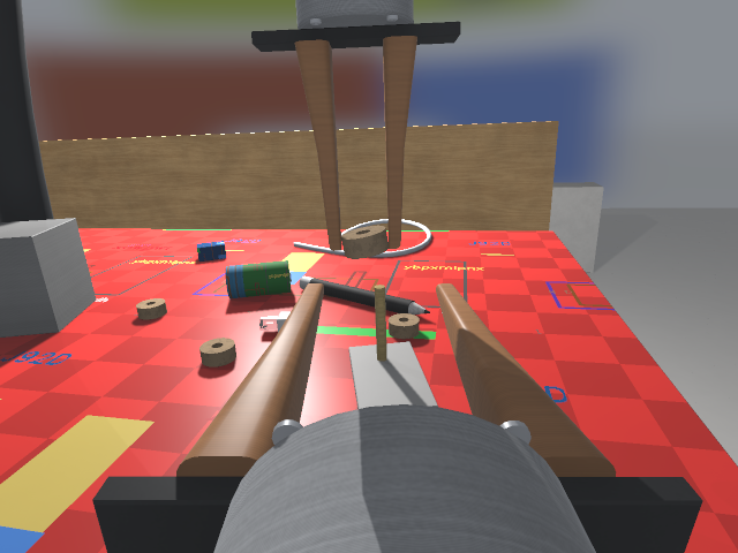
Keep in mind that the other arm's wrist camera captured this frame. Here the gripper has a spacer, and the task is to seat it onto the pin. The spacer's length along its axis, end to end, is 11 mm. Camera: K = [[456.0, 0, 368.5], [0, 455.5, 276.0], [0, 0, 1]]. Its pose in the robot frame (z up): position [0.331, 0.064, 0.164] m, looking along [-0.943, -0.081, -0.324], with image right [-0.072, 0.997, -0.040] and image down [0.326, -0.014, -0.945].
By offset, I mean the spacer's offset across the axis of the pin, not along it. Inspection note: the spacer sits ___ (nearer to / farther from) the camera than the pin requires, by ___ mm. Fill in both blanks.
Nearer to, 39 mm
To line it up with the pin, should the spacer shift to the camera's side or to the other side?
the other side
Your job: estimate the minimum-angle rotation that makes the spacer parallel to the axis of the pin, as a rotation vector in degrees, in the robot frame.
[-9, 0, 0]
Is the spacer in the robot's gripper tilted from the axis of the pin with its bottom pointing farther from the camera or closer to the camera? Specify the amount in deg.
0°
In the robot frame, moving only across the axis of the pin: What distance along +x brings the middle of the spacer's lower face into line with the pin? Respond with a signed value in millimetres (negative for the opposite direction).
-39
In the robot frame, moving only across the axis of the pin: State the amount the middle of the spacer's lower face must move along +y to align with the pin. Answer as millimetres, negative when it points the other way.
4
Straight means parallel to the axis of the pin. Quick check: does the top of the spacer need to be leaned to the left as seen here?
No.
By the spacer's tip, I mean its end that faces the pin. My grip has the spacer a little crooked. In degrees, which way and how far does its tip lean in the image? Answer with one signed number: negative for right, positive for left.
-9°
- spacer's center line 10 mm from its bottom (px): (363, 234)
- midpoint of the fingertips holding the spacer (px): (365, 249)
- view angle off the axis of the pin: 70°
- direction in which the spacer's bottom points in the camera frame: [0.20, 0.93, 0.31]
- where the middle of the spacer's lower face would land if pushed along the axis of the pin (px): (369, 310)
